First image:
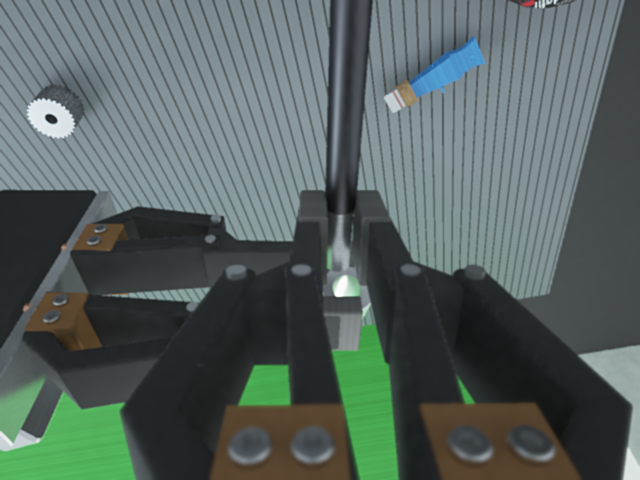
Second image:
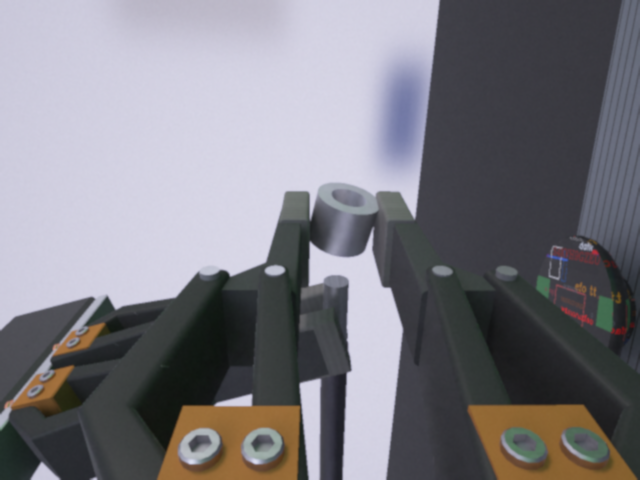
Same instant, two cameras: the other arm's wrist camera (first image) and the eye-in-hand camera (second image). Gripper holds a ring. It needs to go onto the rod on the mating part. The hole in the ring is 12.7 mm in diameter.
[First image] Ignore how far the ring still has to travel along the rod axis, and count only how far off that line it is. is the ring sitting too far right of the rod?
yes
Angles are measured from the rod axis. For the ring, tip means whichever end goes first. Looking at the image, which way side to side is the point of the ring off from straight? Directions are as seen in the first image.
Right
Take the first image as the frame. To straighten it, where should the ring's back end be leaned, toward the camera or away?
It should be leaned toward the camera.
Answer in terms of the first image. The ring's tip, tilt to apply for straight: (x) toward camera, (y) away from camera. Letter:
y
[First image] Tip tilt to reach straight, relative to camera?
12° away from the camera.
